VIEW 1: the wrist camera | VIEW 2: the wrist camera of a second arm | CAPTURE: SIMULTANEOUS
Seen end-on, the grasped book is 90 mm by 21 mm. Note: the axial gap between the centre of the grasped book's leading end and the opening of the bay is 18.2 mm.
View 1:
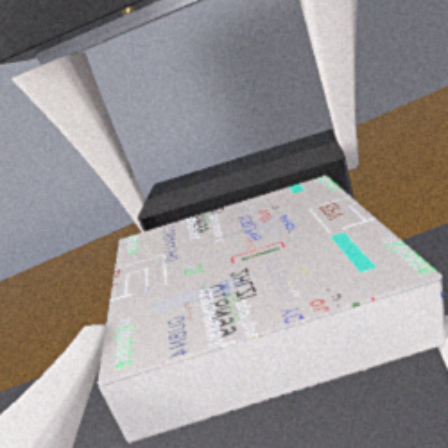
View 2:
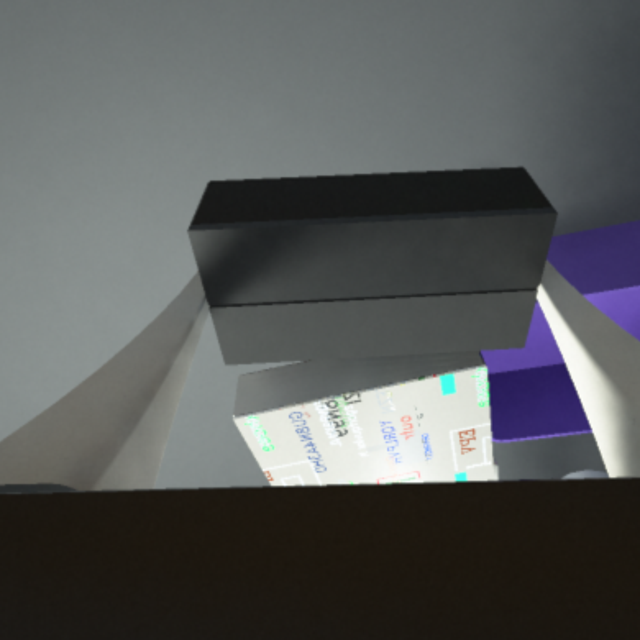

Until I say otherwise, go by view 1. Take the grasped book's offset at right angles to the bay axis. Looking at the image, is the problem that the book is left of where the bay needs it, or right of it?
It's left of it.
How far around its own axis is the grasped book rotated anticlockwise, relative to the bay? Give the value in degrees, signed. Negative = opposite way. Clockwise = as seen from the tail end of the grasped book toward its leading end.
-2
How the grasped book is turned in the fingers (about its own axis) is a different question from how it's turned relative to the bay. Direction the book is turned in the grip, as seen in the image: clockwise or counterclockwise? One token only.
counterclockwise
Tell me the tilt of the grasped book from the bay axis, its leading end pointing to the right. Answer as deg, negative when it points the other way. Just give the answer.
-9
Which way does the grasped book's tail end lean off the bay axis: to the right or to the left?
Right
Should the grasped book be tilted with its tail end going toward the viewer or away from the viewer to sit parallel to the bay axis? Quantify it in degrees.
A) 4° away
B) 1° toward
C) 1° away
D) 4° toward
A
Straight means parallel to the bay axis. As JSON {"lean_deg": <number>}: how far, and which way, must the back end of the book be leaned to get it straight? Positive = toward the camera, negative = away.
{"lean_deg": -4}
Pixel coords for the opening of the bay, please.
(246, 216)
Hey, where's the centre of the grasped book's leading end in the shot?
(229, 230)
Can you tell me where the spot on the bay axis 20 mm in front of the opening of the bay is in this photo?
(246, 232)
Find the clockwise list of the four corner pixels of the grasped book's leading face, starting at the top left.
(120, 240), (325, 177), (333, 221), (138, 282)
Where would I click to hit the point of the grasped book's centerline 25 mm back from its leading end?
(237, 251)
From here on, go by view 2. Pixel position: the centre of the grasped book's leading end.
(355, 370)
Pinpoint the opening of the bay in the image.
(373, 327)
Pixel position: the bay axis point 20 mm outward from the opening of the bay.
(373, 367)
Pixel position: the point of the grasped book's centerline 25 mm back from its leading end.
(368, 412)
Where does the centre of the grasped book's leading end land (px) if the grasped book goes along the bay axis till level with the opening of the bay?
(354, 333)
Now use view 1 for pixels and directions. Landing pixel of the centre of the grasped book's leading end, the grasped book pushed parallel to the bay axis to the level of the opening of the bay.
(231, 215)
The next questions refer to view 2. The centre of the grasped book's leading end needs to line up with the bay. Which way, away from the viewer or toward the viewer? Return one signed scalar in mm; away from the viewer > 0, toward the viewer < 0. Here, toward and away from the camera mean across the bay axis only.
2.5
